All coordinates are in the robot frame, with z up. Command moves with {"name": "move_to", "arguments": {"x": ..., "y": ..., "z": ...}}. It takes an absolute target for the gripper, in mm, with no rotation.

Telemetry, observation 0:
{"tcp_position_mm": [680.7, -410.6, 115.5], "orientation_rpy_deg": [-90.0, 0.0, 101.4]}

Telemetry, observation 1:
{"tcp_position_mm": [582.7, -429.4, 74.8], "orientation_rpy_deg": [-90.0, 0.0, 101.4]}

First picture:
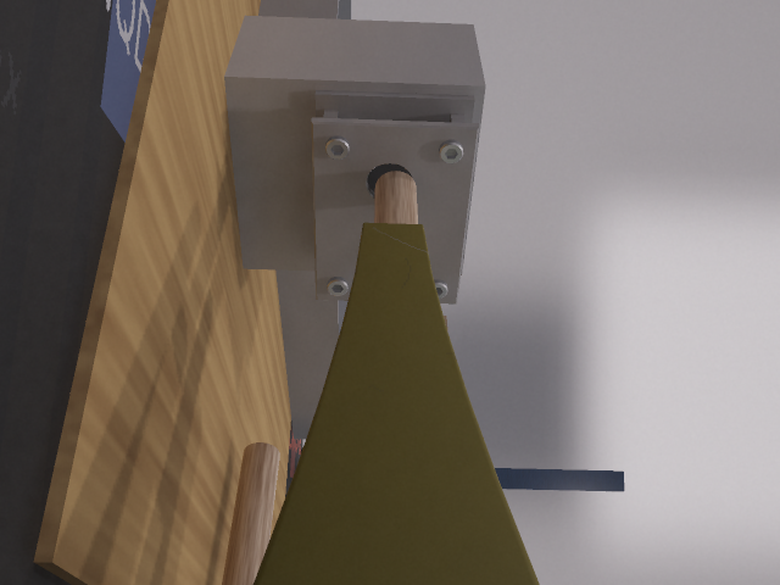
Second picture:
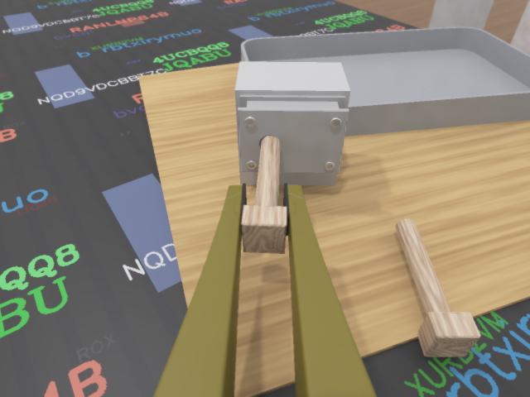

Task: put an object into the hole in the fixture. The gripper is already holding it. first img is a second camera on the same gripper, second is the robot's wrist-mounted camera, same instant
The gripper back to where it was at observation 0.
{"name": "move_to", "arguments": {"x": 680.7, "y": -410.6, "z": 115.5}}
